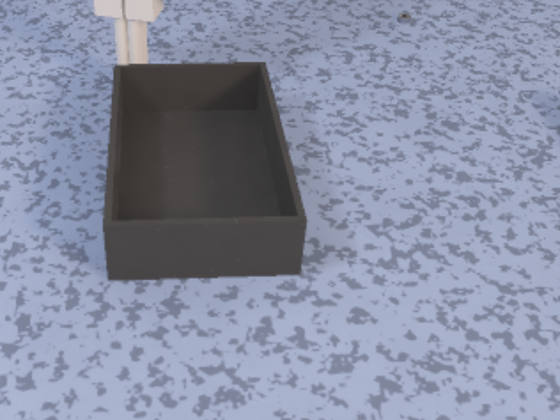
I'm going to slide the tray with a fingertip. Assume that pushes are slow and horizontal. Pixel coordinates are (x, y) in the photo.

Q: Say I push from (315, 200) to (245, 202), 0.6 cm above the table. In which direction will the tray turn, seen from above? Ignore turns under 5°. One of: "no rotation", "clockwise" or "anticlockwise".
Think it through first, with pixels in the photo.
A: In the photo, it goes mostly left.
The center of mass is at (196, 166). Projected to the push's height, it's at (196, 175).
The push's line passes below the center of mass.
Pushing left, below the center of mass, turns it clockwise.
Answer: clockwise
